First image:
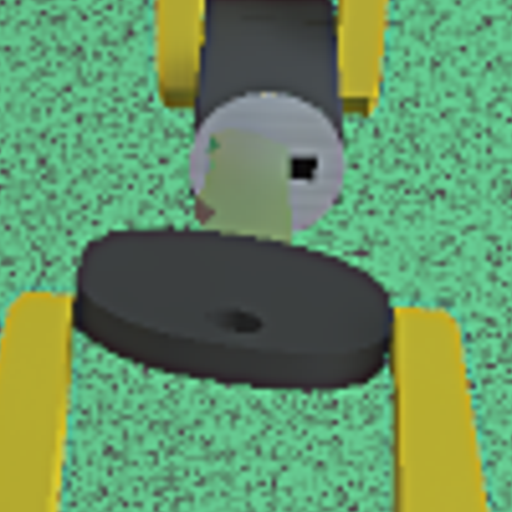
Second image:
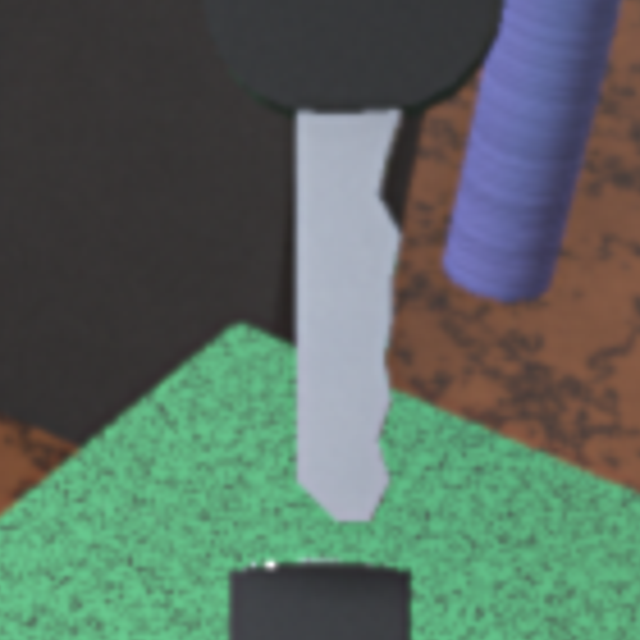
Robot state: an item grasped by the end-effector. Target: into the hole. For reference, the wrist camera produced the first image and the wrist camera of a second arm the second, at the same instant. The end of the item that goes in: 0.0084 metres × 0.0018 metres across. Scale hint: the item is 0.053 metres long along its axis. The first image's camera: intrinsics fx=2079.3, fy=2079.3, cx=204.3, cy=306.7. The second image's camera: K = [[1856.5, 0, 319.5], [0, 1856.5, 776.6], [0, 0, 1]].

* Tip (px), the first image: (240, 139)
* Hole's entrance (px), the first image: (267, 166)
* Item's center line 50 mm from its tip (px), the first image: (231, 348)
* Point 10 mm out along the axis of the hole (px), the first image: (266, 209)
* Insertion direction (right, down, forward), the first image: [0.03, -0.44, 0.90]
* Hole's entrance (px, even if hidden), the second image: (319, 577)
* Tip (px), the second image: (353, 522)
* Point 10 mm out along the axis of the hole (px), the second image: (319, 450)
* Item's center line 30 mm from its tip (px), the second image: (354, 121)
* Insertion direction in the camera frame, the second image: [0.00, 1.00, -0.06]
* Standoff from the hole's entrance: 3.6 mm
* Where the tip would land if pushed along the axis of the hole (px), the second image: (353, 568)
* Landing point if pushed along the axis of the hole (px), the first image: (240, 125)
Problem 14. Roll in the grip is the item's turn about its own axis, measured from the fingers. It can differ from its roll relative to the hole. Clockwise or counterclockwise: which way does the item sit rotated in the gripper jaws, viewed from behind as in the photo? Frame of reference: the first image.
Clockwise
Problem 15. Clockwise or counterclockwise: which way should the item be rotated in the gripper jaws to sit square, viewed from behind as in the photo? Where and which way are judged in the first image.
Counterclockwise
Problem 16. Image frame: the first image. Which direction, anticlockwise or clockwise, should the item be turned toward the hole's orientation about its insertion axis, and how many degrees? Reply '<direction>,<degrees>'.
anticlockwise,7
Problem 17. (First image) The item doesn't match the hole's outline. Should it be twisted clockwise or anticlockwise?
anticlockwise
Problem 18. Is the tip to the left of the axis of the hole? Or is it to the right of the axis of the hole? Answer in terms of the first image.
Left
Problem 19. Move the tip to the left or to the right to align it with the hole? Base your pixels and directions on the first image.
Right
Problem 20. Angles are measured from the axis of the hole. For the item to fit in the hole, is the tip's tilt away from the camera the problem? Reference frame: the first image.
Yes
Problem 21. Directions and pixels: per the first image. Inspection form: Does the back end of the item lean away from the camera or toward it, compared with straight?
The back end leans 5° toward the camera.
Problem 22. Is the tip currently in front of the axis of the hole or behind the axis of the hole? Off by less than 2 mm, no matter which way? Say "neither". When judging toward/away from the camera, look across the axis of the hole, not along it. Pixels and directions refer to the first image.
In front
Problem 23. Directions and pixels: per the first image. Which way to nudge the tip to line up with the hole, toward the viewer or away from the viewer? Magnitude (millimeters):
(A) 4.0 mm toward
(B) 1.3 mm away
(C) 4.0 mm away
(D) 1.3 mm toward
C
